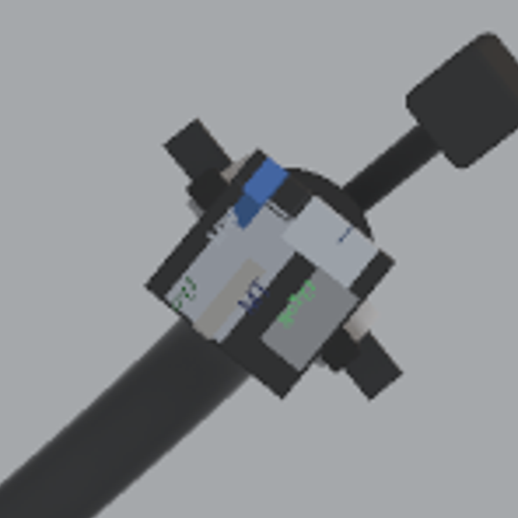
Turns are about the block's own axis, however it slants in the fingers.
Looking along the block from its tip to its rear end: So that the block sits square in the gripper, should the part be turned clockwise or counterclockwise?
Clockwise
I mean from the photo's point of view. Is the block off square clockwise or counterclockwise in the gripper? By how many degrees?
Counterclockwise, 12 degrees
